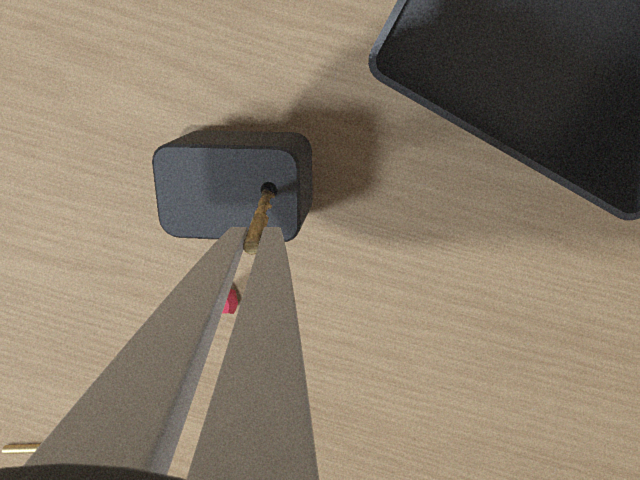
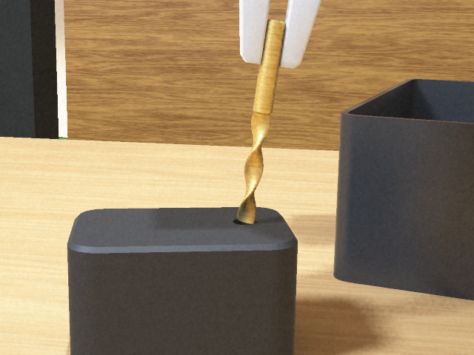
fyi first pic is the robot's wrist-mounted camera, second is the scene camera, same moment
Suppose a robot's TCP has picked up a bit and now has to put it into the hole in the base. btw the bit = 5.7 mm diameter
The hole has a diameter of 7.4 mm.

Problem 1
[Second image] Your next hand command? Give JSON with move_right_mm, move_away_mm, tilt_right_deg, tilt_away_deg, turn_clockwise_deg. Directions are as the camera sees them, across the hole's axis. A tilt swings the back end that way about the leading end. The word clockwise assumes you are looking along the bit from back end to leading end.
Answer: {"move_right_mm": -0.2, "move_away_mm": 1.4, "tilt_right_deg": -7, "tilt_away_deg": 0, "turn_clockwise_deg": 0}
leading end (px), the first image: [268, 193]
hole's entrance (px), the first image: [268, 190]
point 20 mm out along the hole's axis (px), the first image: [257, 203]
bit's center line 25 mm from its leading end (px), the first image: [262, 212]
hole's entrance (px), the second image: [244, 221]
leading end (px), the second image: [245, 221]
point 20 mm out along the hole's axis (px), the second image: [246, 156]
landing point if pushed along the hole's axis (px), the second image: [245, 222]
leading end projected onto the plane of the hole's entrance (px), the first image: [269, 193]
